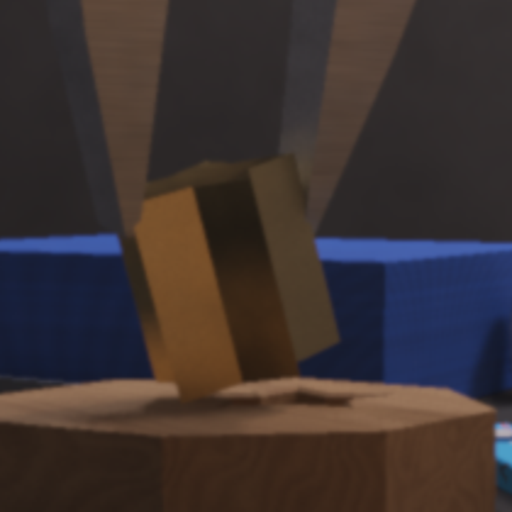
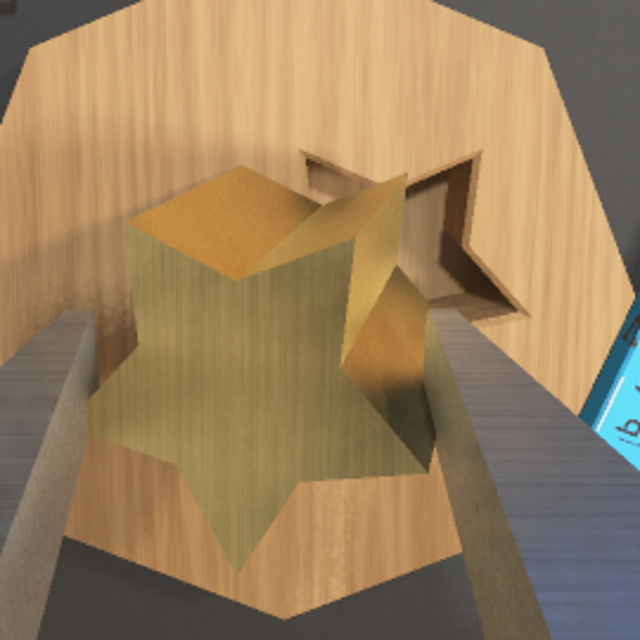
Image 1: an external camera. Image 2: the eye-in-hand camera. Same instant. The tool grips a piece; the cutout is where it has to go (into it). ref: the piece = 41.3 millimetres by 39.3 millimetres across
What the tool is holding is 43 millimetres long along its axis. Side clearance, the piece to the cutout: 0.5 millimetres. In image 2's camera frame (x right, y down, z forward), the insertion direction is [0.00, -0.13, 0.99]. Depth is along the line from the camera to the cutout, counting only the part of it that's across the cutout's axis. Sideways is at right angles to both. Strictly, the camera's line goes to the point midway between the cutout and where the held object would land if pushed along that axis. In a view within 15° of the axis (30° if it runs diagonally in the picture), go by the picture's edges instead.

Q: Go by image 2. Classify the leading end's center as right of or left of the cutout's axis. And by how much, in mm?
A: left, 10.3 mm
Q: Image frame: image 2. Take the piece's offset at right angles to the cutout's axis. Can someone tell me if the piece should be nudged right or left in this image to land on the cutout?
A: It should be nudged right.
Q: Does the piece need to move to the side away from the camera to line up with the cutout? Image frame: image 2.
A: Yes
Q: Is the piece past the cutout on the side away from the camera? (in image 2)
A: No
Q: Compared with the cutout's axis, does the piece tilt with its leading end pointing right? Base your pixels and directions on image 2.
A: yes
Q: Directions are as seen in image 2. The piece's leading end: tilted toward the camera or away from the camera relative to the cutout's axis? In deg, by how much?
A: away, 6°
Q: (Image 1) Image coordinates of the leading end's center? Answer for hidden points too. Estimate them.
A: (246, 369)
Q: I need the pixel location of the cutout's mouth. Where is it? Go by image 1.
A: (290, 397)
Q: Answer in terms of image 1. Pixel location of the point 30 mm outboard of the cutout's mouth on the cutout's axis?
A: (290, 261)
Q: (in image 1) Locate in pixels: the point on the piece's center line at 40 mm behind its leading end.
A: (200, 191)
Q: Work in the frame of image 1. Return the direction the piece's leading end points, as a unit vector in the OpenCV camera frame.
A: [0.20, 0.94, 0.27]
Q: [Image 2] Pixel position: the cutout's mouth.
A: (388, 271)
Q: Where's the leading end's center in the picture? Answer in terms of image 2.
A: (321, 282)
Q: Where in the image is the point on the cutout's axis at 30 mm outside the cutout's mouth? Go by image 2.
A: (420, 335)
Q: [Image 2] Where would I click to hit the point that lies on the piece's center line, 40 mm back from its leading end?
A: (244, 378)
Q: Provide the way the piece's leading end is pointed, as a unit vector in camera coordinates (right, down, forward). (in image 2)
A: [0.28, -0.12, 0.95]
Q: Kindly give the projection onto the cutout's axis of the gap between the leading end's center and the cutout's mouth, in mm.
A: 6.7 mm
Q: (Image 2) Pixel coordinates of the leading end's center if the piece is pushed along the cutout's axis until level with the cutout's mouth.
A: (318, 270)
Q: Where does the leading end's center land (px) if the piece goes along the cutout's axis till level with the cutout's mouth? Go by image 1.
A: (246, 400)
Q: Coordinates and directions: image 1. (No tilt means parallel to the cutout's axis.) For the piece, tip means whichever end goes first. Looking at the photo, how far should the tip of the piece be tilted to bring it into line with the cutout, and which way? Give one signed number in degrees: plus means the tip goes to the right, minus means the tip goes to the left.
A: -14°
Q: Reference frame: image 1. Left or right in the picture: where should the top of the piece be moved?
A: Right
